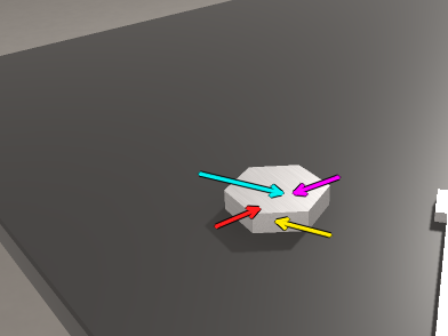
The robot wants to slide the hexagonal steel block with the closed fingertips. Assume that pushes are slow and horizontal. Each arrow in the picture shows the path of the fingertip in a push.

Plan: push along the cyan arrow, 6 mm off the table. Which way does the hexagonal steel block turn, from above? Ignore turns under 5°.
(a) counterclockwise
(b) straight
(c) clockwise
c
